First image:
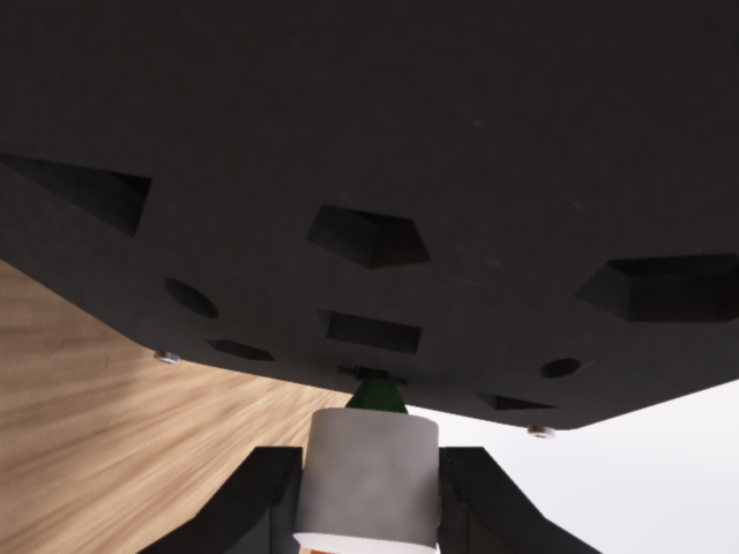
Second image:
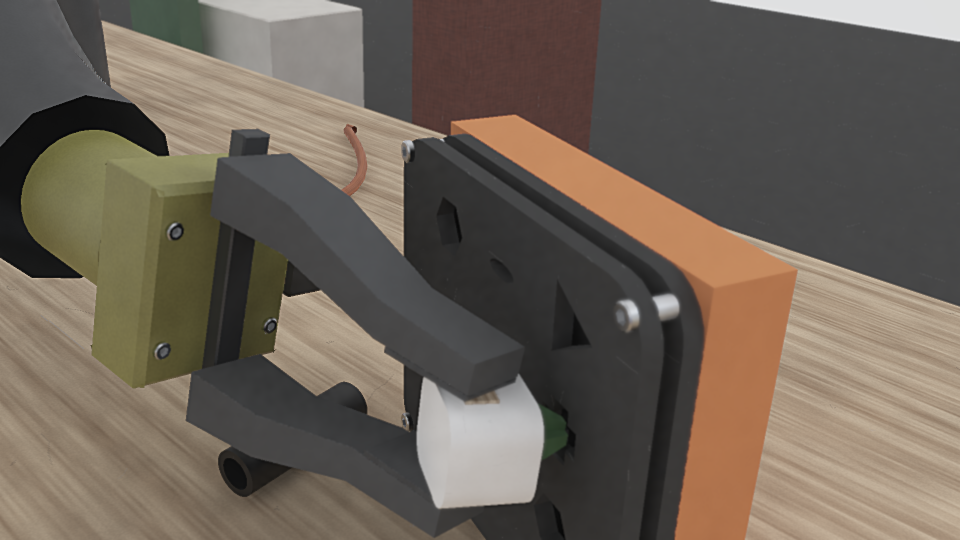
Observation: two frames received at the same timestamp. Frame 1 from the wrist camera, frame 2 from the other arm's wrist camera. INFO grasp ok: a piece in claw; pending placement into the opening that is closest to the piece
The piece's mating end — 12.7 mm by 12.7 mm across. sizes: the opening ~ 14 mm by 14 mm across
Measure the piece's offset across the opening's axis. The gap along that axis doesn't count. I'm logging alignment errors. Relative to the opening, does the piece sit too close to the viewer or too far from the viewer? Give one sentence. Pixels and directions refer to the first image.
It sits too far from the viewer.

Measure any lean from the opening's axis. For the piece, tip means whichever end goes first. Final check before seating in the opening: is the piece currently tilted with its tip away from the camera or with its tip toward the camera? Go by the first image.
It is tilted with its tip 11.4° away from the camera.

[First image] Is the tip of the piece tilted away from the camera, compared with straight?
Yes

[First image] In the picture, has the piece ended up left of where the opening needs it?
No

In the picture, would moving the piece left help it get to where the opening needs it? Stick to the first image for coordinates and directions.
Yes

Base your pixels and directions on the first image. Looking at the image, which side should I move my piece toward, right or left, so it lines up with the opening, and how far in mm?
Left, 2 mm

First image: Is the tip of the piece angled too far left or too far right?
Too far left
